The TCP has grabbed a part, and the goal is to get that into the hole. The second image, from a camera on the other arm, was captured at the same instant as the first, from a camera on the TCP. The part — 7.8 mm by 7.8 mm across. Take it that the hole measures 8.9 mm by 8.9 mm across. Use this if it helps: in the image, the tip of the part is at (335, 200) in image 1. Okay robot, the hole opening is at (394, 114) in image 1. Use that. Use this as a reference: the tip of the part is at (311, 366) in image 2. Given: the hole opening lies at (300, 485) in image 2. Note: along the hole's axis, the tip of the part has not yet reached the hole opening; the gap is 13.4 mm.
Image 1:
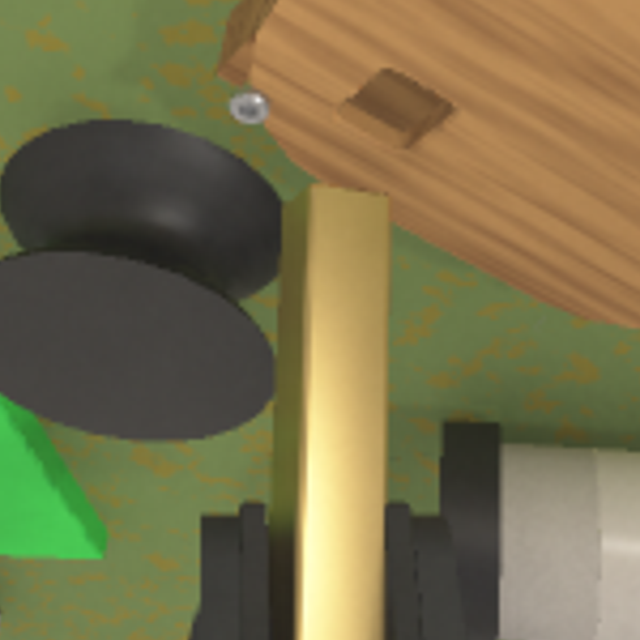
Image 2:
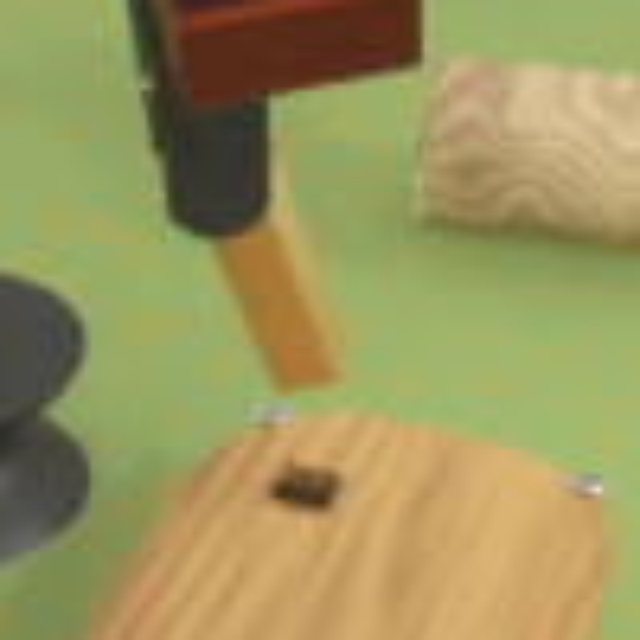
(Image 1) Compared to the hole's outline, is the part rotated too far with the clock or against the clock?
against

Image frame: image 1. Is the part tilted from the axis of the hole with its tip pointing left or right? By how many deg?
4° left

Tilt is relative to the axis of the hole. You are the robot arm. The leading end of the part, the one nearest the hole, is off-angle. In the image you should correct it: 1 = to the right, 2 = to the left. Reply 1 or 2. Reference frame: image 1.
1

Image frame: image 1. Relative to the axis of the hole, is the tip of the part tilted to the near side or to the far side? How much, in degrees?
22° to the near side

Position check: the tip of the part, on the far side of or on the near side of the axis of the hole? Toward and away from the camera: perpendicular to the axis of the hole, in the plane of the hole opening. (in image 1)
Near side

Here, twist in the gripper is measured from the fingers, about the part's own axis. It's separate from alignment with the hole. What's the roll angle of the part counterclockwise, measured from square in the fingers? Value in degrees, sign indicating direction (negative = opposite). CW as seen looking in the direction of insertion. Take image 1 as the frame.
-17
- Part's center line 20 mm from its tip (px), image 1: (329, 422)
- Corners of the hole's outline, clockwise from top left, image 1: (331, 117), (386, 68), (459, 111), (402, 157)
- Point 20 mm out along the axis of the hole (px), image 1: (381, 277)
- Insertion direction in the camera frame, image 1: [0.15, -0.73, 0.67]
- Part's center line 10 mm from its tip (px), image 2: (284, 301)
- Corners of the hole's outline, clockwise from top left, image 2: (278, 457), (347, 473), (323, 515), (252, 498)
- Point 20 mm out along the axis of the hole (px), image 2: (307, 339)
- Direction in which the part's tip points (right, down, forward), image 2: [0.35, 0.57, 0.75]
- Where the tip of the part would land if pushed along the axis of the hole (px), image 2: (306, 461)
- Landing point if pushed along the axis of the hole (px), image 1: (347, 95)

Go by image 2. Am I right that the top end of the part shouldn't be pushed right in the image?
No

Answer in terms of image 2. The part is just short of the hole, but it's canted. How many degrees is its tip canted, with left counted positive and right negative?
-20°
